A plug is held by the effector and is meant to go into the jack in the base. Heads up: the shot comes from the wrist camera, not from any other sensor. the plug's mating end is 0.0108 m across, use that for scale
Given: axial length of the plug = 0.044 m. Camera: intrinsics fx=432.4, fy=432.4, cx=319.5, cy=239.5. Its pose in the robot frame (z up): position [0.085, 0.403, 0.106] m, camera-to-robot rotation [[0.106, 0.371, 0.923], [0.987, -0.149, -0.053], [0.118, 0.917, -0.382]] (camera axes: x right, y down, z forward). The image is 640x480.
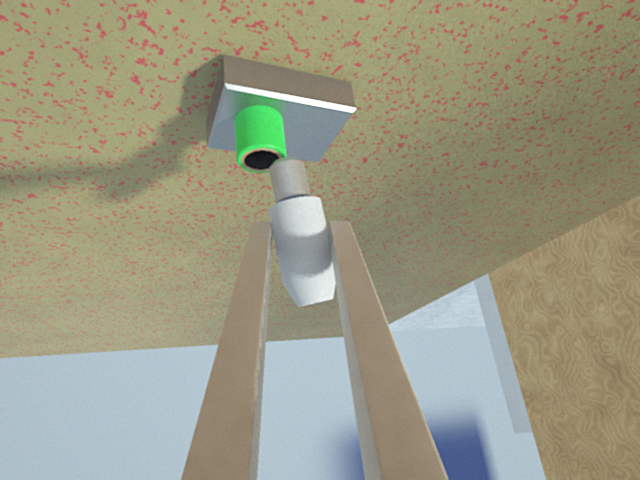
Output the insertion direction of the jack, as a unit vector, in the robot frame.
[0.00, 0.00, -1.00]
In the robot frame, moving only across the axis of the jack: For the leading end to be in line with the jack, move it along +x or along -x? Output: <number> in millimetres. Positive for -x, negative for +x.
-2.5
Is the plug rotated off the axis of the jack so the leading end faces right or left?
left
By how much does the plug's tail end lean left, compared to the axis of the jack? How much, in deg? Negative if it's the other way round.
-6
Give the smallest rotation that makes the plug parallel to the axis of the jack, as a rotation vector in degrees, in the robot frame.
[4, -14, 0]
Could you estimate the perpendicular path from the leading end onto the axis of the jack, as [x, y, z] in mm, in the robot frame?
[2.5, -7.7, 0.0]
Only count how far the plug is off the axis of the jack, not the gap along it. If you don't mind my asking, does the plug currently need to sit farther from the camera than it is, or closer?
farther
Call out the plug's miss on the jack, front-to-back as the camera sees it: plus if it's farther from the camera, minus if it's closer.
-3.6 mm
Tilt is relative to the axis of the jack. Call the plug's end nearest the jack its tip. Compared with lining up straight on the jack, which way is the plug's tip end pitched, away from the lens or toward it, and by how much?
Toward the lens, 13°
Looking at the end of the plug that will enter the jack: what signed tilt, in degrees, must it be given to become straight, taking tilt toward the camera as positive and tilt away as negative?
-13°
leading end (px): (285, 161)
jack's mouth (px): (261, 160)
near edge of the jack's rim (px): (260, 150)
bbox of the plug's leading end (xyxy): [273, 156, 297, 166]
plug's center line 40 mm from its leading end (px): (312, 289)
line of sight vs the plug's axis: 70°
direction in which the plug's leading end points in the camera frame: [-0.21, -0.96, 0.16]
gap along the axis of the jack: 3.6 mm
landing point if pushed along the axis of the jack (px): (284, 152)
